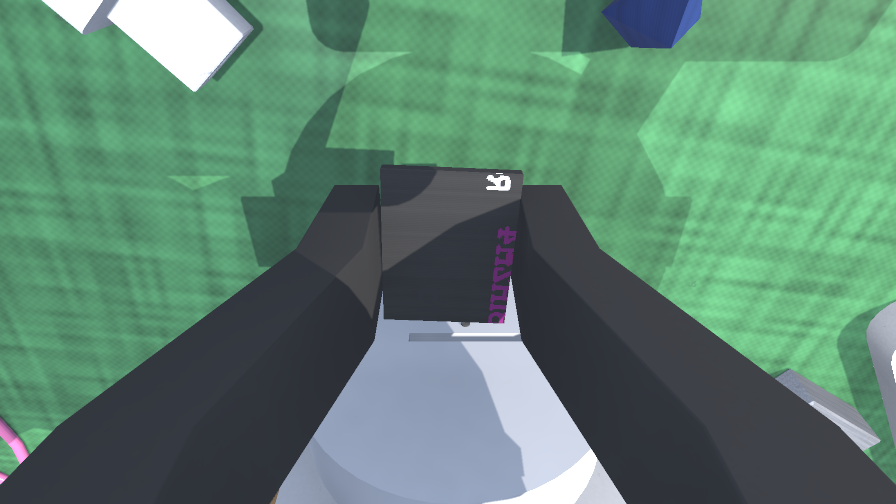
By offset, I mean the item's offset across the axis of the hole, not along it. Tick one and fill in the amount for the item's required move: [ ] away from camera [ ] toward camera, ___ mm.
Away from camera, 3.1 mm

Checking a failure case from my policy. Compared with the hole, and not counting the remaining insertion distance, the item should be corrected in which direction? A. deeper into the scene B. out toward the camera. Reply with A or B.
A

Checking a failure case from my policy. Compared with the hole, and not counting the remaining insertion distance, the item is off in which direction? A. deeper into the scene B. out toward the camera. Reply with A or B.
B

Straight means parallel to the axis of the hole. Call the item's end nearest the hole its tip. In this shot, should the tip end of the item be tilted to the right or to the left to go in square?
It should be tilted to the right.

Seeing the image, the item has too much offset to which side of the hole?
The left

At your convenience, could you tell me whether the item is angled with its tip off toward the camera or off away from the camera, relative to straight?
Toward

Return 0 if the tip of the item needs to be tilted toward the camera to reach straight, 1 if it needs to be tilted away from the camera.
1
